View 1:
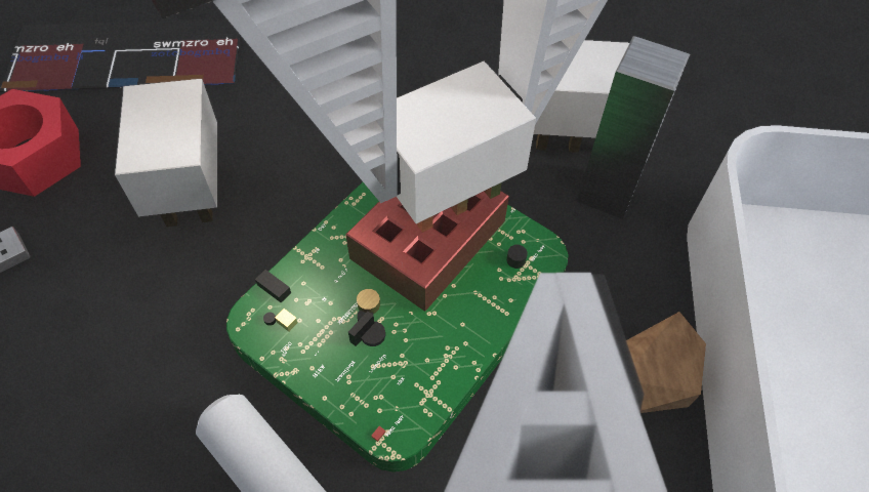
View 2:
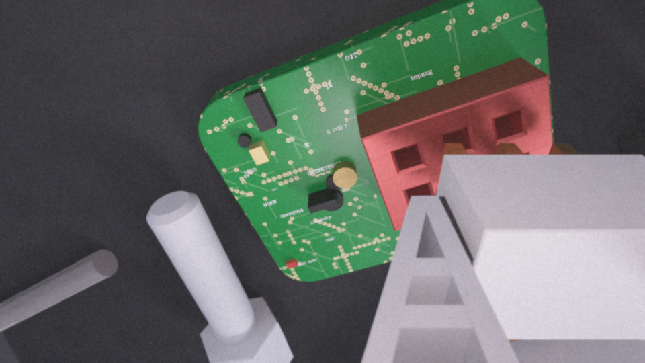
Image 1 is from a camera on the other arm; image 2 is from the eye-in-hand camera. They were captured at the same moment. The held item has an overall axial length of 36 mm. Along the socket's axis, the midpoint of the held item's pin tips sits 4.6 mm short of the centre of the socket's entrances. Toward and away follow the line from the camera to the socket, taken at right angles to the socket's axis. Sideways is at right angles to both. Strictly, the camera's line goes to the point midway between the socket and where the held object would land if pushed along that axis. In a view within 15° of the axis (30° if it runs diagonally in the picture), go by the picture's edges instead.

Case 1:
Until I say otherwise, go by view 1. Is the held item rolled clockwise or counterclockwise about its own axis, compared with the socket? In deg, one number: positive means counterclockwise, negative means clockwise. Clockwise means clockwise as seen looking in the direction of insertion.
-21
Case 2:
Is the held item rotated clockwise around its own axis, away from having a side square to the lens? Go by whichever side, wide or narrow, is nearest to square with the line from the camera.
No
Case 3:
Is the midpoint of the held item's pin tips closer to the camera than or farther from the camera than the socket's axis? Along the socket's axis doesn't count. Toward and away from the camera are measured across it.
Farther
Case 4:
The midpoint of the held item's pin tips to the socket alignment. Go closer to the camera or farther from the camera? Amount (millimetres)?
4.0 mm closer
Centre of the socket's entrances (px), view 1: [428, 213]
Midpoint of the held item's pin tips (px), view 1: [448, 195]
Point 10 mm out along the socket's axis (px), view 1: [429, 194]
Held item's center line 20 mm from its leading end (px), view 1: [449, 152]
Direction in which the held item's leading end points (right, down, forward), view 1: [-0.01, 0.55, 0.84]
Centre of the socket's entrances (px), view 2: [462, 163]
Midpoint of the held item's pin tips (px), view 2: [498, 172]
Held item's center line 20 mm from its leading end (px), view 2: [538, 227]
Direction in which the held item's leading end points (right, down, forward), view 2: [0.00, -0.54, 0.84]
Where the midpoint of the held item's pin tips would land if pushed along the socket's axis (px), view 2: [490, 162]
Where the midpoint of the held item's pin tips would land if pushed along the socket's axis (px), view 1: [447, 204]
